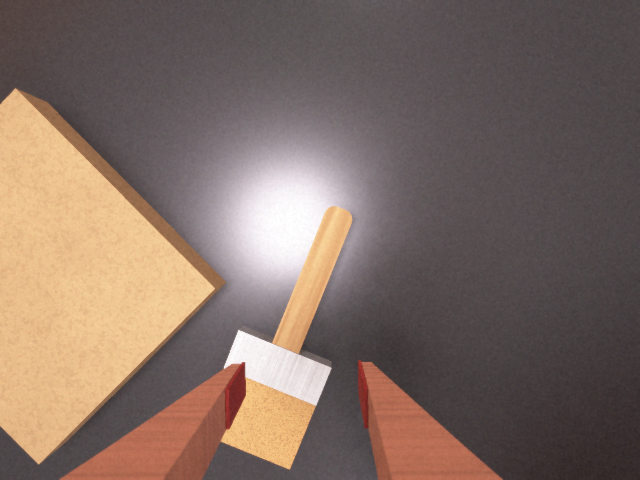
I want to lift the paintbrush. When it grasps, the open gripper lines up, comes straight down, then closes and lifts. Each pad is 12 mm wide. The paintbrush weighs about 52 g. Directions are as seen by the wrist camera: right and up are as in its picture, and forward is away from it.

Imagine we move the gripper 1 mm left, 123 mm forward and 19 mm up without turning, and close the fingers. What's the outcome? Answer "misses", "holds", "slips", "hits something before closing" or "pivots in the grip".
holds

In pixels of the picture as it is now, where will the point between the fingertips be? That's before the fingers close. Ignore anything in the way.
(308, 285)
